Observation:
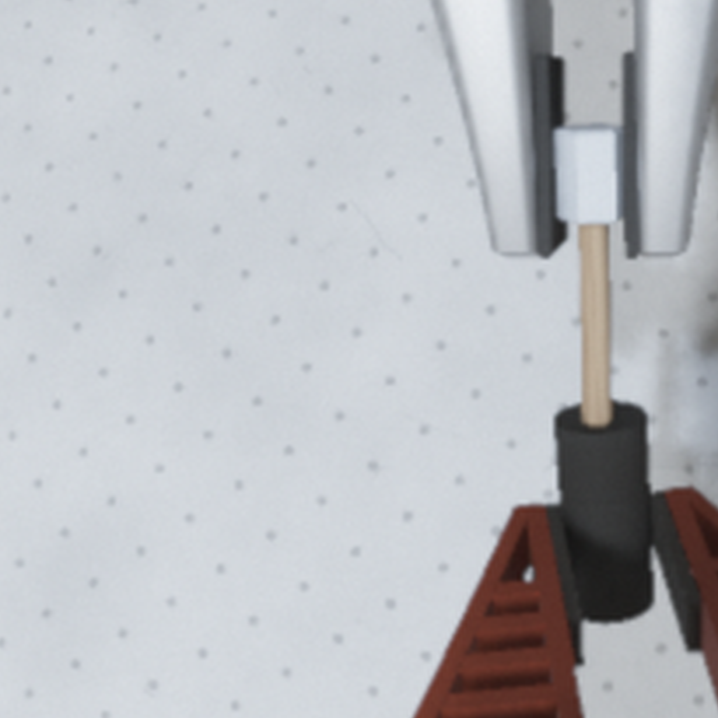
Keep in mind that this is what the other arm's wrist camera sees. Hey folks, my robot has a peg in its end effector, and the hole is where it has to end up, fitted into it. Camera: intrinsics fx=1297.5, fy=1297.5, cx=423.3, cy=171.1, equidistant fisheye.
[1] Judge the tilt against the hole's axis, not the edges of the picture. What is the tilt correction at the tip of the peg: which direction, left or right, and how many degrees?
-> Right, 3°

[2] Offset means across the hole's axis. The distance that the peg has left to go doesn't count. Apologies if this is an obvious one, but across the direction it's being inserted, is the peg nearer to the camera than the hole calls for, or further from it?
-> nearer

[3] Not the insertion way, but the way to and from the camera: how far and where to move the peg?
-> 2.9 mm farther from the camera

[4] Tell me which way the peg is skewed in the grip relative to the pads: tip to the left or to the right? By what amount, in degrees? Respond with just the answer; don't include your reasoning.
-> 0 deg
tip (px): (597, 422)
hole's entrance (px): (600, 416)
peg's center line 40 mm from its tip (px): (590, 129)
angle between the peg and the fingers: 6 deg
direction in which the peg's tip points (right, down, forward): [0.05, 0.99, 0.16]
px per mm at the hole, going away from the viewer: 2.6

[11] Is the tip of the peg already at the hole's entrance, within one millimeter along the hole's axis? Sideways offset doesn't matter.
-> yes
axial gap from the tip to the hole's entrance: 0.2 mm
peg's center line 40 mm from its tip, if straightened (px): (576, 131)
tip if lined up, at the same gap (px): (599, 414)
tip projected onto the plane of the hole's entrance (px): (597, 423)
